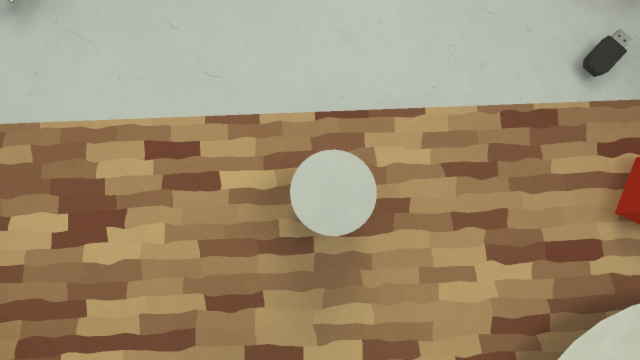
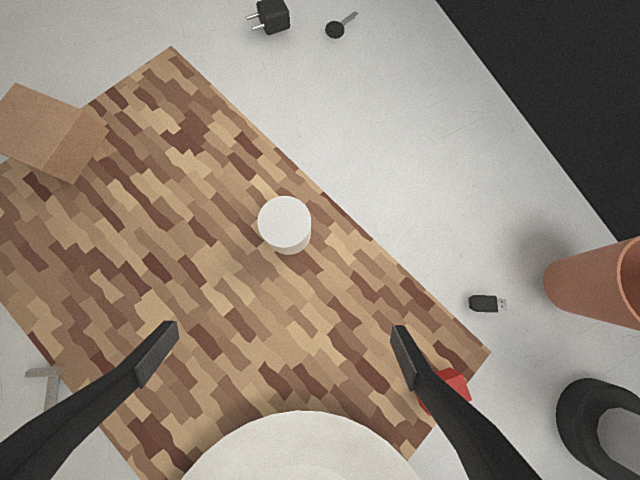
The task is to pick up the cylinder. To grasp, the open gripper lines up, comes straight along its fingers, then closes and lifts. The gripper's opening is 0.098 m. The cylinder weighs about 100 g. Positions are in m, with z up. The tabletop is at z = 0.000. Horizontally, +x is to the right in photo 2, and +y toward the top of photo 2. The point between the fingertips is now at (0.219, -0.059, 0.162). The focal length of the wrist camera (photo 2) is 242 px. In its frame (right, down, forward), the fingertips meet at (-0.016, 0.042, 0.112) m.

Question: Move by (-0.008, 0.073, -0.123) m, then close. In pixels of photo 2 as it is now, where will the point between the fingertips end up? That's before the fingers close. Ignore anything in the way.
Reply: (291, 234)

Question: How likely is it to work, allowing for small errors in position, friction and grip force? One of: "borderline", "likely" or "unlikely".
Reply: likely
